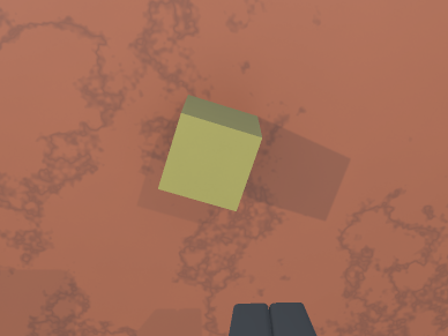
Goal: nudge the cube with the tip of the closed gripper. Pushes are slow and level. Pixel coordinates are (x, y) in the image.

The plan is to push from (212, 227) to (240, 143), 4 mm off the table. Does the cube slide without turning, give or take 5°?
No
